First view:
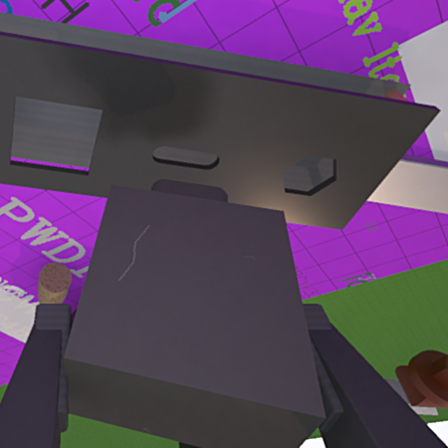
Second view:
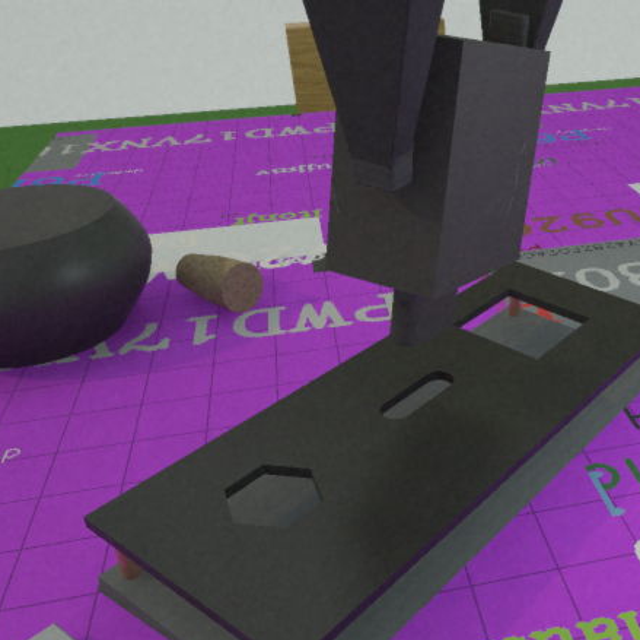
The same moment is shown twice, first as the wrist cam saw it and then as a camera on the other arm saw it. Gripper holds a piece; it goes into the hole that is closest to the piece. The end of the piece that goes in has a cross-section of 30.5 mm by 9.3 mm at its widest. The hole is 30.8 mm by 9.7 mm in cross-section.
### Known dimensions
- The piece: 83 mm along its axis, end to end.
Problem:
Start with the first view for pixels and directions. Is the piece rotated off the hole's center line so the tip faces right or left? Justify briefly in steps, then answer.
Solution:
Tip at [189, 191]
50 mm back along its center line: [183, 298]
If it were straight, that would be at [218, 302]
The difference has a component of 32.6 px left
At about 3.26 px/mm, that's 32.6 / 3.26 = 10.0 mm
Its rear end leans asin(10.0 / 50) = 12° that way, so its tip points right
Answer: right
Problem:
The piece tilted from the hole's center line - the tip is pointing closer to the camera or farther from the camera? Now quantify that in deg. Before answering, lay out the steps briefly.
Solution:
If it were straight, the piece would be seen about 45° from end-on
It's seen about 42° from end-on
Its rear end leans 45 - 42 = 3° closer to the camera, so its tip points farther from the camera
Answer: 3° farther
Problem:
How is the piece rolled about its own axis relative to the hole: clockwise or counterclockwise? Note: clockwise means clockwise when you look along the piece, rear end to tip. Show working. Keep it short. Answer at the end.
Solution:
Across its tip, its midline runs from [154, 185] to [225, 196]
Matched to the hole, that would run from [155, 181] to [223, 200]
So it's rolled about 10° counterclockwise
Answer: counterclockwise
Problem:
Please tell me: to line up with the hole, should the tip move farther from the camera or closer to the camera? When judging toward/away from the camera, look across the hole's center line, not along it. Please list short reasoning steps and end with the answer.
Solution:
The first view: tip at [189, 191], hole at [186, 158]
The second view: tip at [422, 332], hole at [418, 394]
Let g be the gap along the axis, d the offset away from the first view's camera, and s the offset to the right in the first view
s ≈ -2.4 mm
In the first view it looks 13.1 mm out along the axis: 0.65 g + 0.76 d + 0.01 s = 13.1
In the second view it looks 1.3 mm across the axis (right is positive): -0.98 d - 0.18 s = 1.3
Solving: g = 21.2 mm, d = -0.9 mm
Answer: farther
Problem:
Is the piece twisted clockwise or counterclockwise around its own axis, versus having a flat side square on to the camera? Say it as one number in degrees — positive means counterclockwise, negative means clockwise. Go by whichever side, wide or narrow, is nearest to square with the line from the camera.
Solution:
-6
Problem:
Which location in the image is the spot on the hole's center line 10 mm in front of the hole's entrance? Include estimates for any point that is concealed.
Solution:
[190, 173]
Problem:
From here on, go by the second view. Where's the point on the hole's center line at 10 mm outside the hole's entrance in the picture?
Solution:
[418, 367]
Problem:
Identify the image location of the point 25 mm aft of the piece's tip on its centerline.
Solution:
[431, 251]
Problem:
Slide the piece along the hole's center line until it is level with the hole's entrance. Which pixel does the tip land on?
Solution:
[422, 390]
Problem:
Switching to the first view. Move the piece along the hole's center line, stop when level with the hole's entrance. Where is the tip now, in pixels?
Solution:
[180, 158]
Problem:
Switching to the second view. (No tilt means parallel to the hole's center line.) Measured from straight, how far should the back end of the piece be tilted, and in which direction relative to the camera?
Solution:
11°, toward the camera
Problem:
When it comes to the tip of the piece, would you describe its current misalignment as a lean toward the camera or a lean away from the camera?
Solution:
Toward
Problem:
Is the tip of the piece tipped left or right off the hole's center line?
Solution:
left
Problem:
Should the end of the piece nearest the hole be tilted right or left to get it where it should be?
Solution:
right
